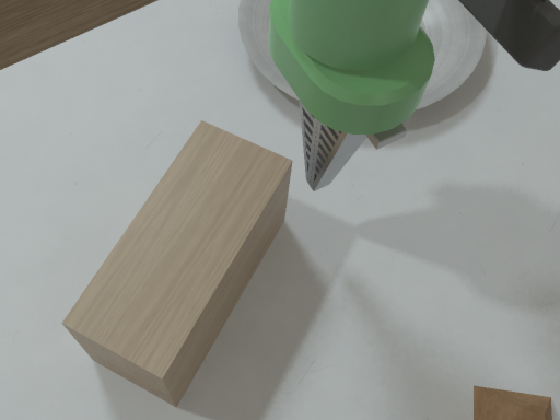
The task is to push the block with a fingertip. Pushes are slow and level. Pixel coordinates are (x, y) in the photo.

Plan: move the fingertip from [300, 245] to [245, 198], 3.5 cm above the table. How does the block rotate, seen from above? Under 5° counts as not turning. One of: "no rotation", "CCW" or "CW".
CCW
